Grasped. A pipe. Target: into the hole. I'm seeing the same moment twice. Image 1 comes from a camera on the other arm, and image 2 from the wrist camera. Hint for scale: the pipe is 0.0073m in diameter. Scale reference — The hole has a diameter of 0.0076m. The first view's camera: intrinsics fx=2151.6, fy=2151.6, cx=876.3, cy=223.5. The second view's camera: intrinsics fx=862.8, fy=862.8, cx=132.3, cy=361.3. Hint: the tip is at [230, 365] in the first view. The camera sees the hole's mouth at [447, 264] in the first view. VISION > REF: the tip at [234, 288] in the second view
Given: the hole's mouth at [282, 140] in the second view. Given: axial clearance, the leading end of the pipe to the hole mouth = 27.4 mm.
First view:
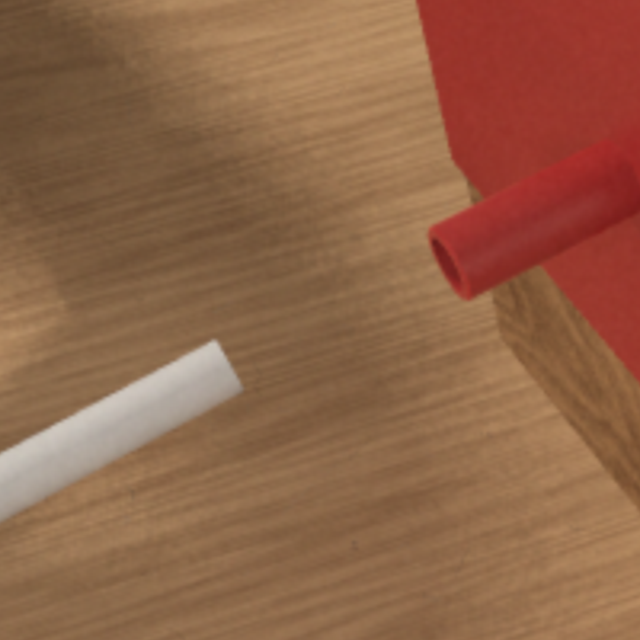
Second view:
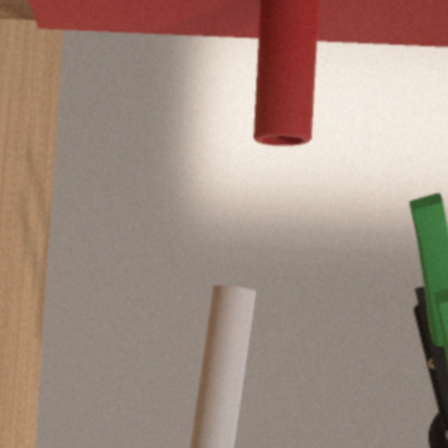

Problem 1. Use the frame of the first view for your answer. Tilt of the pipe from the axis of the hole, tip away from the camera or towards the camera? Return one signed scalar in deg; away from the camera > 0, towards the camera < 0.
-6
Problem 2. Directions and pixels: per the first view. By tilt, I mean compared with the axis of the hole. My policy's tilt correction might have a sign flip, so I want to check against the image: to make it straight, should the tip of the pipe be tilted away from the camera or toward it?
The tip should be tilted away from the camera.
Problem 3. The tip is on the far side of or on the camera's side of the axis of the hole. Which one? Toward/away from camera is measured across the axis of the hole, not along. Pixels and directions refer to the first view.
far side
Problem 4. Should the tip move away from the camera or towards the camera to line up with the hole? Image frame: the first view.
towards
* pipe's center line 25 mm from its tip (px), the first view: [41, 466]
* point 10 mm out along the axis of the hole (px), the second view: [279, 196]
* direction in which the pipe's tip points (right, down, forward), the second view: [0.14, -0.99, 0.01]
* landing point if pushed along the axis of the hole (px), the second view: [242, 127]
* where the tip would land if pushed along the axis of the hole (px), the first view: [425, 266]
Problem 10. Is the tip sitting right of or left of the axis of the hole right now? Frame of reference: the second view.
left
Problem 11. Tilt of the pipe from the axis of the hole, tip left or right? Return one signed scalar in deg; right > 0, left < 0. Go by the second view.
5
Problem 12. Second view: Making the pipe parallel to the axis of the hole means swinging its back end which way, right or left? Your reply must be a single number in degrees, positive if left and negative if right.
-5
